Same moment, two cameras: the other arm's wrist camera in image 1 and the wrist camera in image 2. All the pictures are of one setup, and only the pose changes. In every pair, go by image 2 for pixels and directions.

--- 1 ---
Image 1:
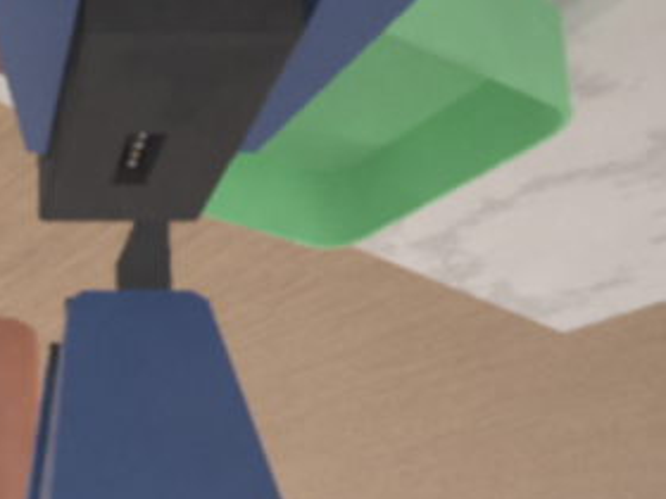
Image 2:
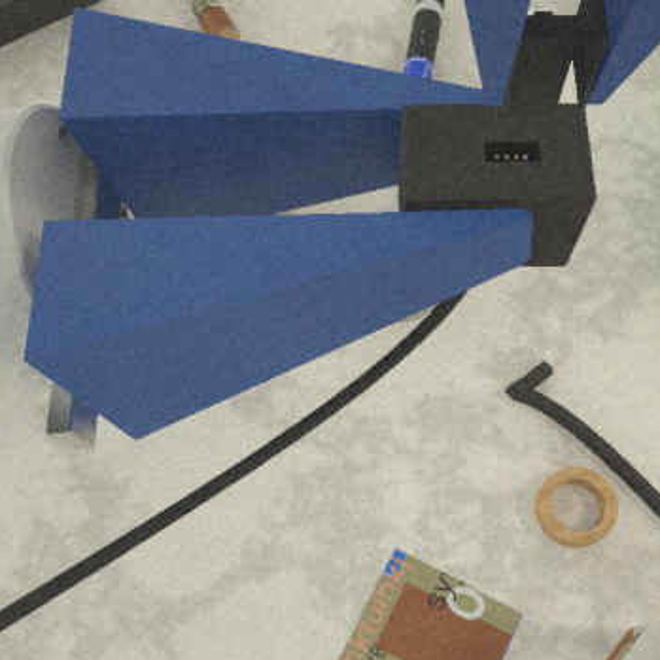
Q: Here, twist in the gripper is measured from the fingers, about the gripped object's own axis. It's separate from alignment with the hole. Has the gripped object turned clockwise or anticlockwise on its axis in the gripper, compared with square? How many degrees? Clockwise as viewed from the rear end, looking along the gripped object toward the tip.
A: 0°

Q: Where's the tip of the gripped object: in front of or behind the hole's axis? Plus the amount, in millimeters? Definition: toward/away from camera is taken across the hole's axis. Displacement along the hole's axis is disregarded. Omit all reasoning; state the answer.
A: 0.0 mm

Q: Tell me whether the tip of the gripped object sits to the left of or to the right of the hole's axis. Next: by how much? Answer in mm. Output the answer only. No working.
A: 0.0 mm
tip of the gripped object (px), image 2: (524, 108)

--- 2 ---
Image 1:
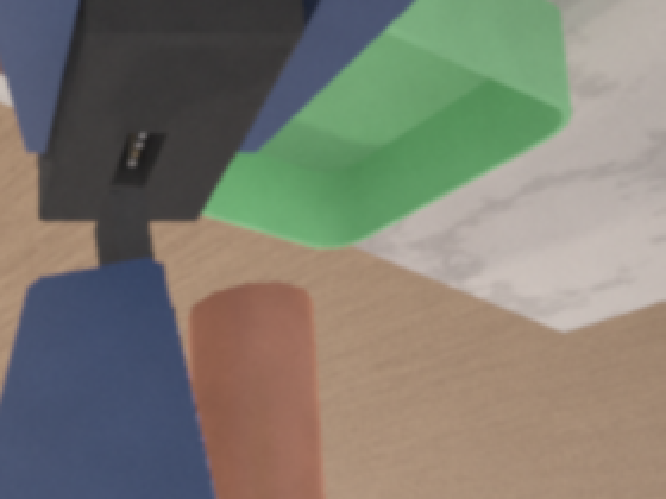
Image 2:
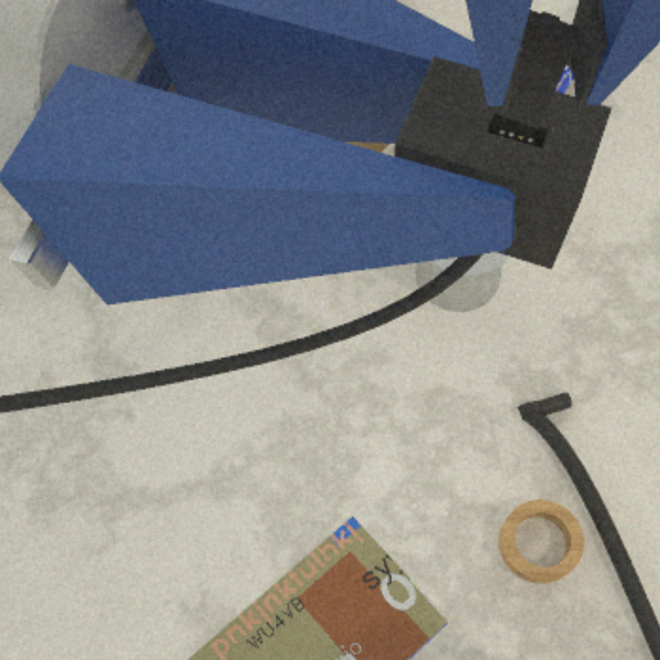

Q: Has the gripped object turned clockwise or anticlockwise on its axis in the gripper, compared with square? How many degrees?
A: 20° clockwise

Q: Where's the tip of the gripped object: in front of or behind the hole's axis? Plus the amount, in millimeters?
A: 3.1 mm in front

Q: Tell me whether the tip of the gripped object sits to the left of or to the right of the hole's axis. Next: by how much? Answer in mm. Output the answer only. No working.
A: 1.7 mm left
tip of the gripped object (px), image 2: (513, 112)

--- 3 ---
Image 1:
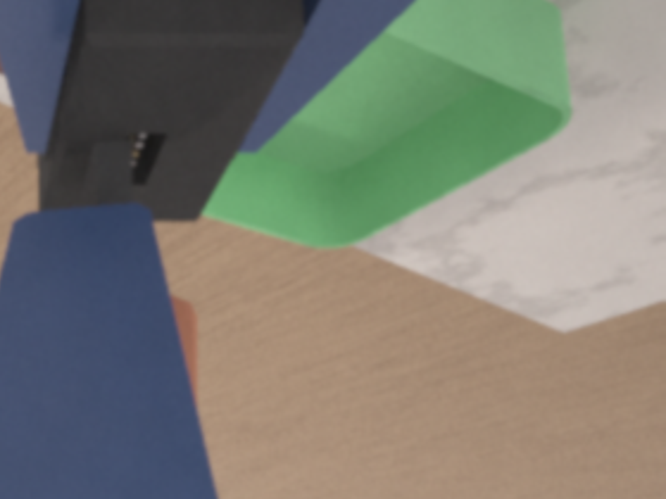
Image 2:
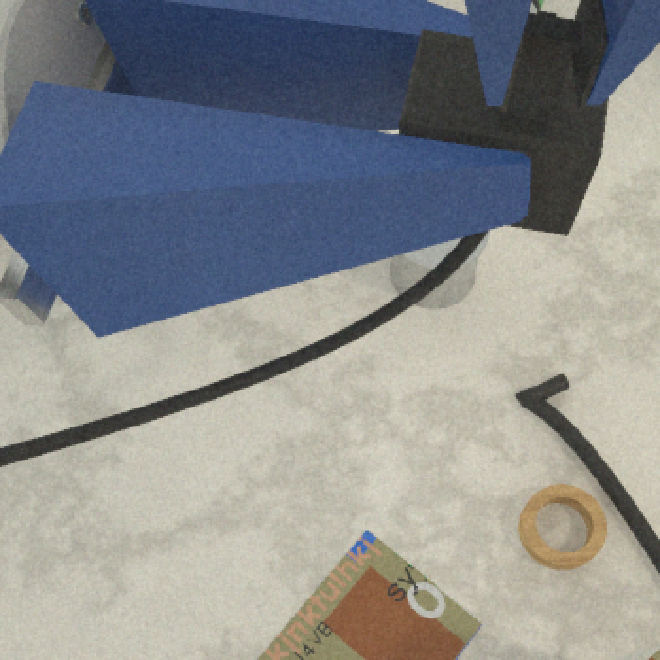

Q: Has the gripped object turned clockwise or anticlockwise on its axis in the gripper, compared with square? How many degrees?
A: 11° clockwise

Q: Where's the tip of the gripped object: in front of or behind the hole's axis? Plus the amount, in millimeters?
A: 4.2 mm in front
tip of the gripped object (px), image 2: (522, 109)

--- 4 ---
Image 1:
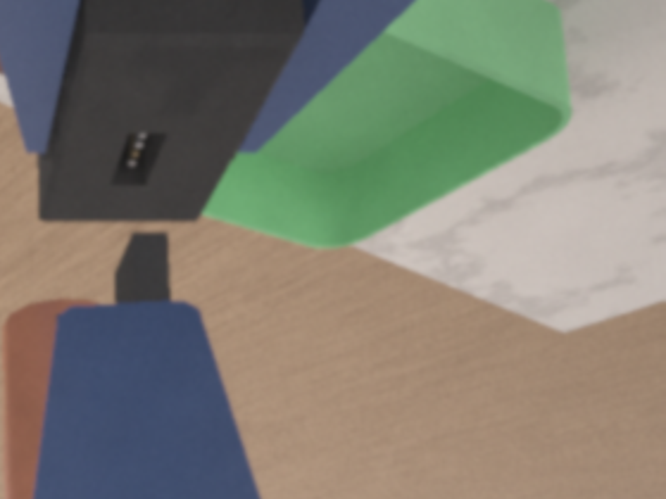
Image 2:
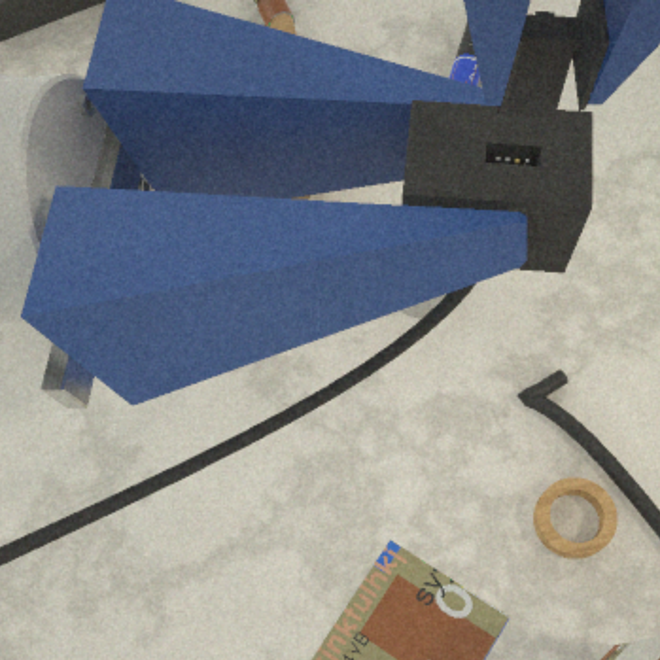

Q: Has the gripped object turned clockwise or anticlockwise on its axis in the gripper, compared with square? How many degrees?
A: 6° clockwise

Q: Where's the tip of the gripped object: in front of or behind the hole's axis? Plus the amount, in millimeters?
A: 0.2 mm in front

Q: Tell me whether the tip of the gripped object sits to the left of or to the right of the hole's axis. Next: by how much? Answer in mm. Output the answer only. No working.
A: 0.1 mm right
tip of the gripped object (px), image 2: (525, 107)

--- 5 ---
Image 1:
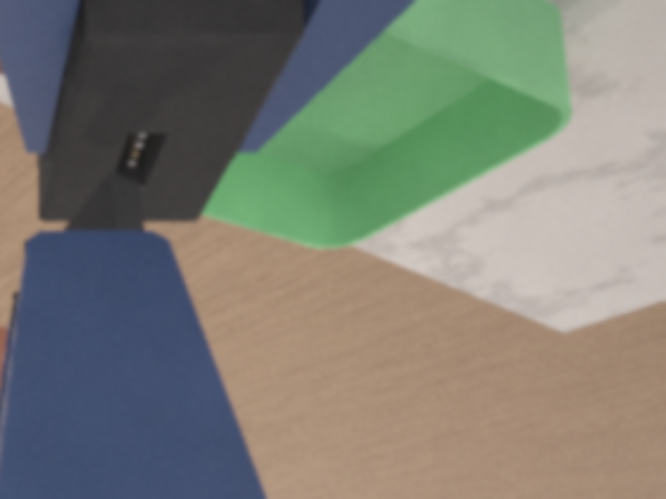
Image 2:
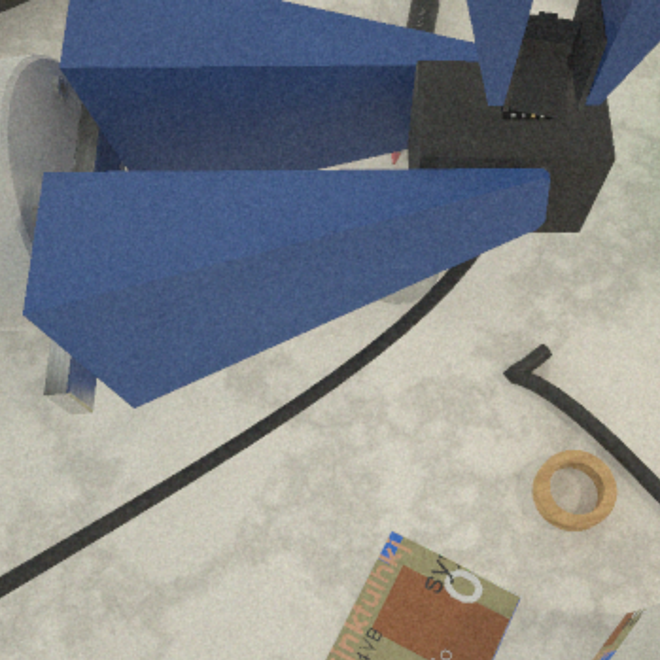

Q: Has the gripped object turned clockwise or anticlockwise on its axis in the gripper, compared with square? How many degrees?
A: 25° clockwise

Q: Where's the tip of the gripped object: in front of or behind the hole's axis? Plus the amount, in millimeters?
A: 4.8 mm in front

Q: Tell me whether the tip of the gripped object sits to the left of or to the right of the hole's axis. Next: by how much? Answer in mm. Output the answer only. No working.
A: 2.0 mm right
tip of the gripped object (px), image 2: (541, 106)

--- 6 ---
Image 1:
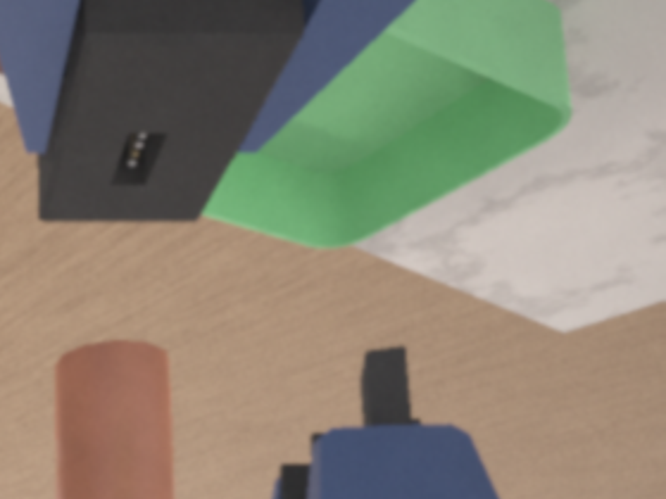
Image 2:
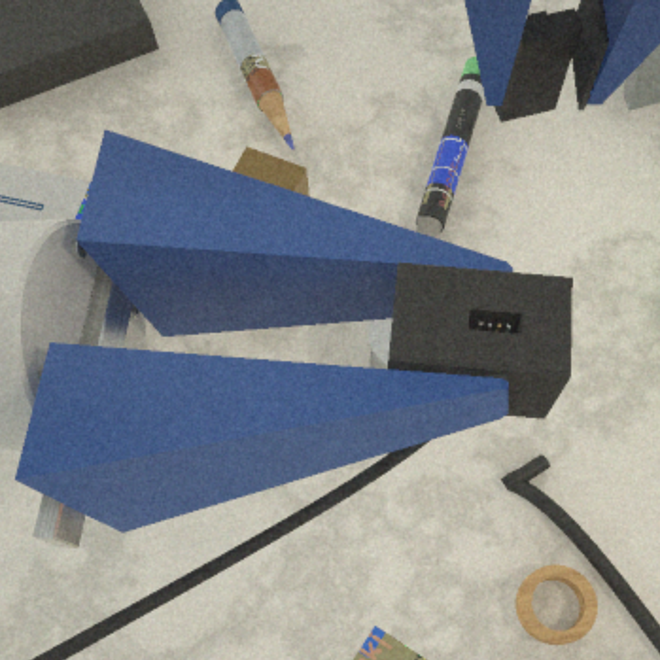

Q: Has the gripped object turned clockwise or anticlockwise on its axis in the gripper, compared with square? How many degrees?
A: 16° anticlockwise

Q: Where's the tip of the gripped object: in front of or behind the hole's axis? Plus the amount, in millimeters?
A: 29.2 mm behind
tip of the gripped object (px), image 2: (523, 108)
